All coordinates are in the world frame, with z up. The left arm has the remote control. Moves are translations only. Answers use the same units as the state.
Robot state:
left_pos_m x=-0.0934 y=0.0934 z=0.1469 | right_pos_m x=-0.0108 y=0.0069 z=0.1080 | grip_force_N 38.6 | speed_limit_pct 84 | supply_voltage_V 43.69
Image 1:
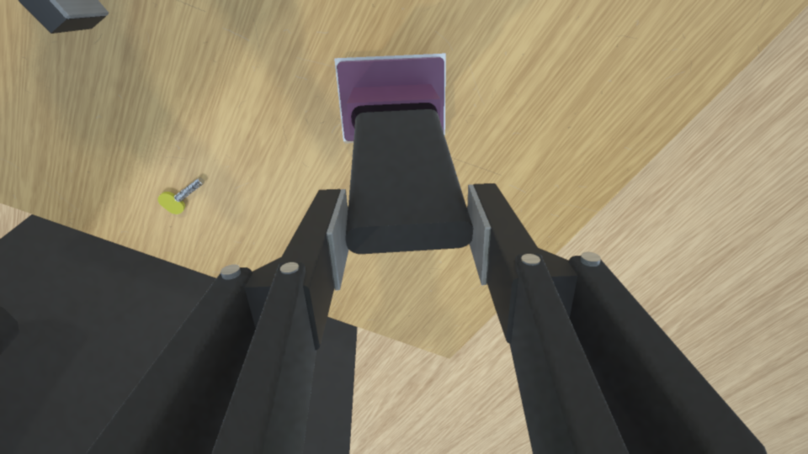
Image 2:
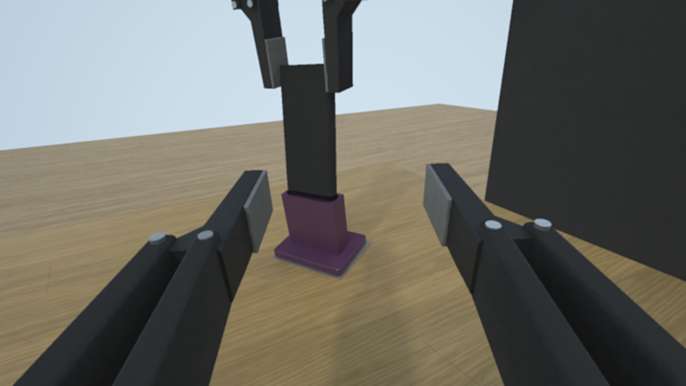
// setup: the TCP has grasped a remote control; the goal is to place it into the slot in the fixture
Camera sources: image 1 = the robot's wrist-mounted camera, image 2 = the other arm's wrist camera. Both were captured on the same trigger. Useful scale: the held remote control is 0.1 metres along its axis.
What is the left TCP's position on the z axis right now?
0.1469
